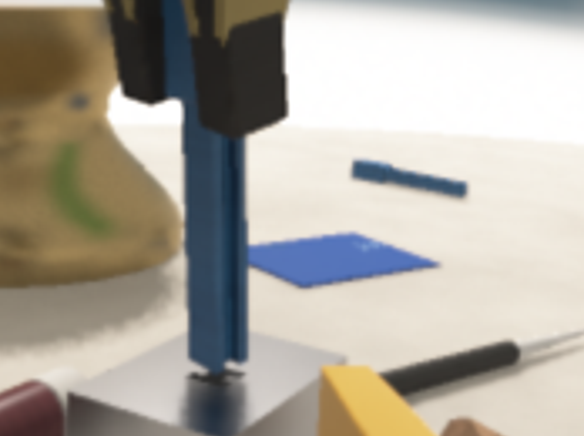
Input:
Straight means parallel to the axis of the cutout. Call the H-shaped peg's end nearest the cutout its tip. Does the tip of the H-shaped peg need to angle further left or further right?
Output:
Further left

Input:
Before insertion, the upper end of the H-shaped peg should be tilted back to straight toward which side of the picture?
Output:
Right

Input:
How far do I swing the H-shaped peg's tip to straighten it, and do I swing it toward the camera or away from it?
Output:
5°, toward the camera

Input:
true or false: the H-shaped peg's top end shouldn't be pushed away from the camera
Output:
false
